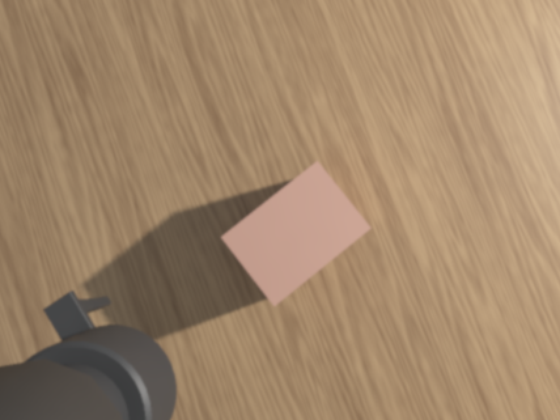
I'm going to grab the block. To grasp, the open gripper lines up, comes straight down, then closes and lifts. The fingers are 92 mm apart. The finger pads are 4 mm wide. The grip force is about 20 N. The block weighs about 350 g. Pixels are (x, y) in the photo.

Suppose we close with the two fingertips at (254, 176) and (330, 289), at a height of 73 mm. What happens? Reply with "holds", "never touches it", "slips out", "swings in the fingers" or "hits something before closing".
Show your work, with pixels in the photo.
Way in: clear.
The fingers overlap it by 11 mm from their tips.
Width at the pads: 57 mm
Once gripped, the pads press on it about 5° from head-on.
Weight: about 350 g
Center of mass: (297, 232), 4 mm horizontally from the middle of where it's gripped
The pads can hold that.
Answer: holds
